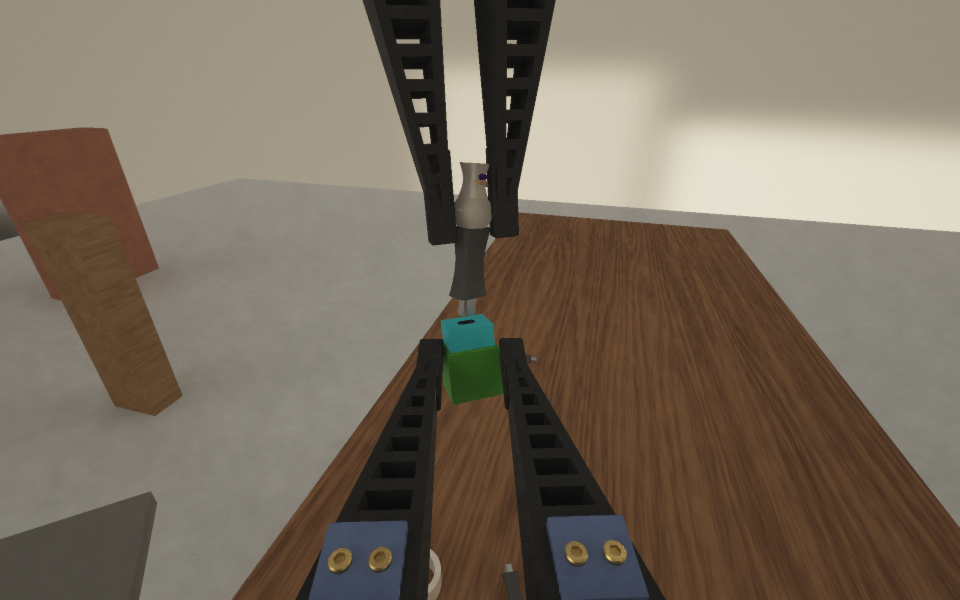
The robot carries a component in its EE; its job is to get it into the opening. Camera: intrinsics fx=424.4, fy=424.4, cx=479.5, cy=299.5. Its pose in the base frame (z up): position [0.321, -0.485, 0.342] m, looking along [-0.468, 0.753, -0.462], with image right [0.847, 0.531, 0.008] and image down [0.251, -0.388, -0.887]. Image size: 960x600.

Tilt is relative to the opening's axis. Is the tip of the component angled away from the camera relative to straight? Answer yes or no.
yes
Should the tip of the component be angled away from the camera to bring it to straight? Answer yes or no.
no
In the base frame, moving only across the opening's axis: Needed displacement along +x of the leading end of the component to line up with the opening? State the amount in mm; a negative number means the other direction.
-2.2
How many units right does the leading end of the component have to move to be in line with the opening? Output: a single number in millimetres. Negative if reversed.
-0.6
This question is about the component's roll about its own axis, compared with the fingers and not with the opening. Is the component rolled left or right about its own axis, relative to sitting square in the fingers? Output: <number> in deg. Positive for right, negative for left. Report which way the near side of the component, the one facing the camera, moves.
27
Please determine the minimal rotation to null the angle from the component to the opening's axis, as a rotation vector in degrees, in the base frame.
[2, -8, 1]
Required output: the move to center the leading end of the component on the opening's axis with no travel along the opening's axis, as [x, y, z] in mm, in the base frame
[-2.2, 2.2, -0.7]
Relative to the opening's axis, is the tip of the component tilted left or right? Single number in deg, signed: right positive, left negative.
-8
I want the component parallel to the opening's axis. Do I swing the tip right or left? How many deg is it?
8° right
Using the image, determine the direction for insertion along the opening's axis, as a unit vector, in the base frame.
[0.19, -0.14, -0.97]
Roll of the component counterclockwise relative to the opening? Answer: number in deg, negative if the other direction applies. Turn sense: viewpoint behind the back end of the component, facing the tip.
27
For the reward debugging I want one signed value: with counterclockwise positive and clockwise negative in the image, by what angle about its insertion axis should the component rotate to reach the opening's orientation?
-27°
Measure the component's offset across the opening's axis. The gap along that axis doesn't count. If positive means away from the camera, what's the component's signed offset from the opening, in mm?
-3.2 mm
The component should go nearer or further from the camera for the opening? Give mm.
Further, 3.2 mm.
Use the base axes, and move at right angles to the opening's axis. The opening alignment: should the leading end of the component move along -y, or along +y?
+y
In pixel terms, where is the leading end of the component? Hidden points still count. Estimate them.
(467, 314)
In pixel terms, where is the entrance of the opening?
(466, 322)
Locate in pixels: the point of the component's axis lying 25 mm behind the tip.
(470, 249)
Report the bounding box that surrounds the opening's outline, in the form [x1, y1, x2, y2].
[457, 319, 475, 324]
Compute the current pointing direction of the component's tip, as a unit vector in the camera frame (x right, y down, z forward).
[-0.06, 0.95, 0.30]
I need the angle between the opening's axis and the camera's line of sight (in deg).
72
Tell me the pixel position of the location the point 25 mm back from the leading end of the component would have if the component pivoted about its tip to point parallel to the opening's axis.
(461, 249)
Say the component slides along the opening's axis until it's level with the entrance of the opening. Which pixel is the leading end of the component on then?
(467, 324)
